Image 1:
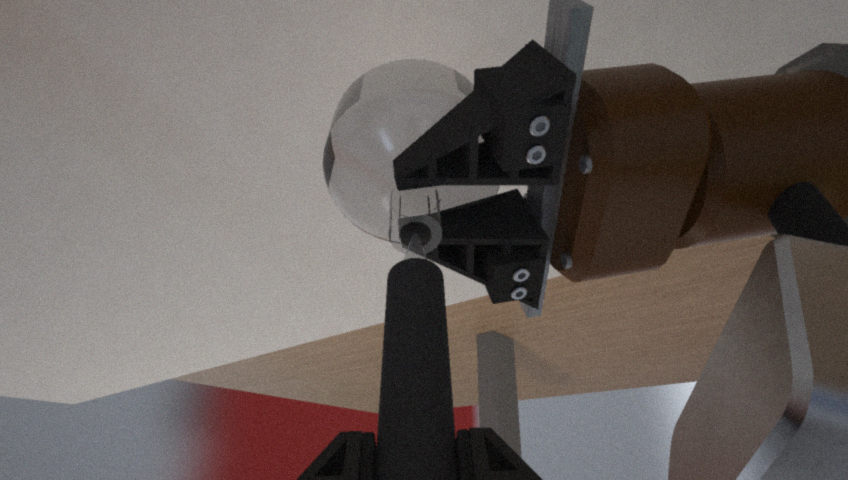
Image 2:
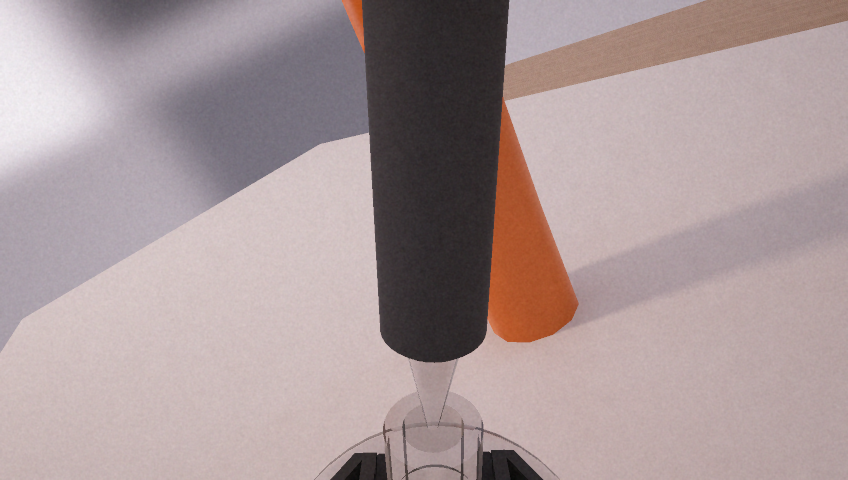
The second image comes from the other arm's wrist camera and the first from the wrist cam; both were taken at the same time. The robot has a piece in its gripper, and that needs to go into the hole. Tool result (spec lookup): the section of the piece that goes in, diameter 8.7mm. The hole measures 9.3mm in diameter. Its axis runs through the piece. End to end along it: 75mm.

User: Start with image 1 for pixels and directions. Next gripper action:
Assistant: It's lined up and straight, so guide it straight in.
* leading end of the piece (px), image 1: [415, 235]
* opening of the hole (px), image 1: [415, 235]
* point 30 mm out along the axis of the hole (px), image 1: [417, 315]
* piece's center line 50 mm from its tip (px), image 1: [416, 388]
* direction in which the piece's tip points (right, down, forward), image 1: [-0.02, -0.61, 0.80]
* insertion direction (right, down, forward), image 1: [-0.03, -0.62, 0.78]
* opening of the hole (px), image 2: [433, 426]
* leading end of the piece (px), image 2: [432, 425]
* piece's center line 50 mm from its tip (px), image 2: [434, 74]
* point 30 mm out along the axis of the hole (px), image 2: [428, 250]
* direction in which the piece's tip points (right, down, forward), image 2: [0.00, 0.89, 0.45]
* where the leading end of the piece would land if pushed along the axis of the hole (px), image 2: [432, 426]
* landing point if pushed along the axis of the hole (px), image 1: [415, 235]
